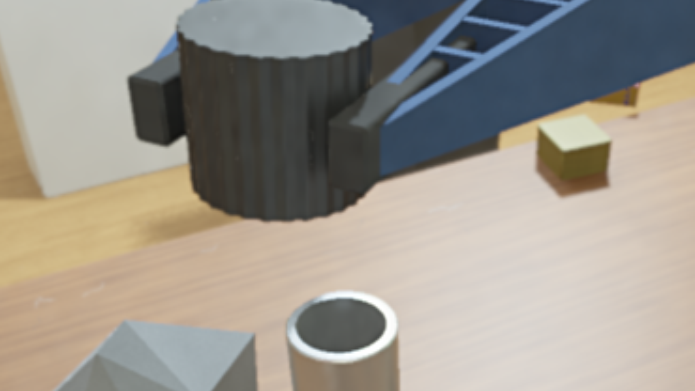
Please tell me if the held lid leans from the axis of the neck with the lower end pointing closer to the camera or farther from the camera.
Closer
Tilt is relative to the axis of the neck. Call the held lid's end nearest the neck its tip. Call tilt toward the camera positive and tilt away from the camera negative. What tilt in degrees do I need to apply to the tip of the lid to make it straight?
-5°
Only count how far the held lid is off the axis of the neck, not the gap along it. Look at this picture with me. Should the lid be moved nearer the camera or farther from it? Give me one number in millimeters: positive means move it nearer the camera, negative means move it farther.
+3.9 mm
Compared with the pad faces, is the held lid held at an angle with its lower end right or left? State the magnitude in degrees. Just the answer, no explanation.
Left, 1°
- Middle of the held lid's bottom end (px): [281, 181]
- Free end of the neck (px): [341, 324]
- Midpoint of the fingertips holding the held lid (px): [243, 135]
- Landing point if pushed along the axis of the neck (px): [296, 311]
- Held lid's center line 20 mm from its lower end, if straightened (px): [263, 31]
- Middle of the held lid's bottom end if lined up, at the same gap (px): [331, 194]
